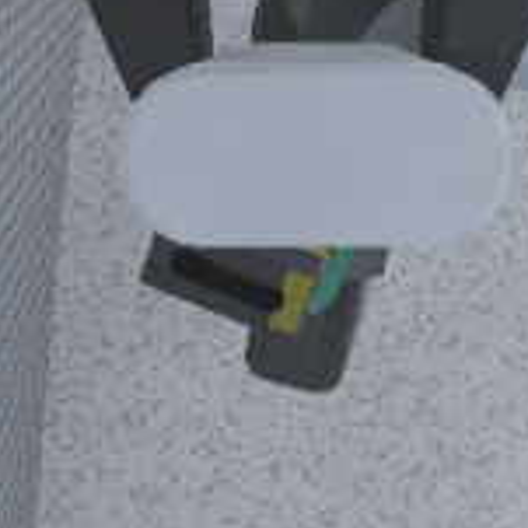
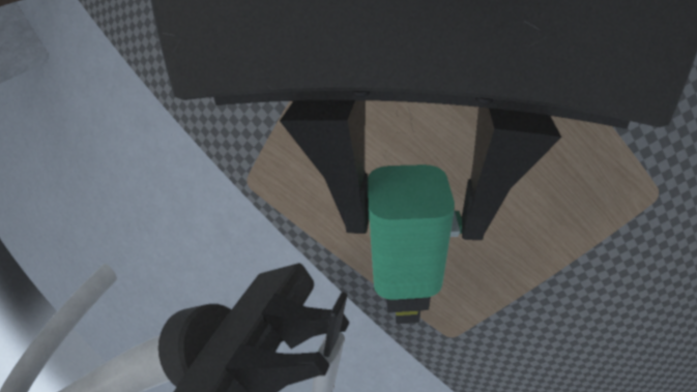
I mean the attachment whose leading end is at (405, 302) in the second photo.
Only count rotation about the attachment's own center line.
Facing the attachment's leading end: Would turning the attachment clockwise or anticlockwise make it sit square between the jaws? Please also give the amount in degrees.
anticlockwise, 8 degrees
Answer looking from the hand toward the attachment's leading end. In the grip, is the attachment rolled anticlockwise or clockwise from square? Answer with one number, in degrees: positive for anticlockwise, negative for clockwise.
8
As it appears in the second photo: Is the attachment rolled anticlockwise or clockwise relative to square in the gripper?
anticlockwise
